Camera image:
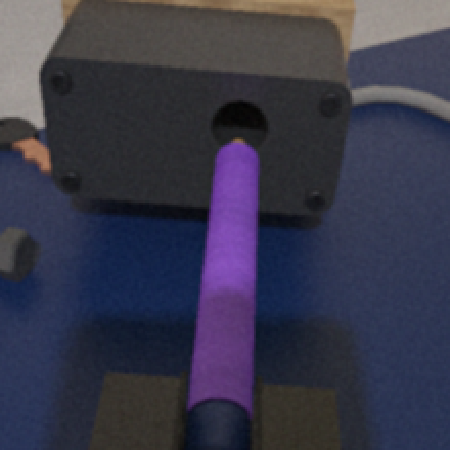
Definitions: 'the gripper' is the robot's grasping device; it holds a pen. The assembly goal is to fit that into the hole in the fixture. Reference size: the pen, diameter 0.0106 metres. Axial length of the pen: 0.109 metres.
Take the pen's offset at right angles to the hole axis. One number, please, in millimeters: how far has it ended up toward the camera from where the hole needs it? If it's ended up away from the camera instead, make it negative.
-2 mm
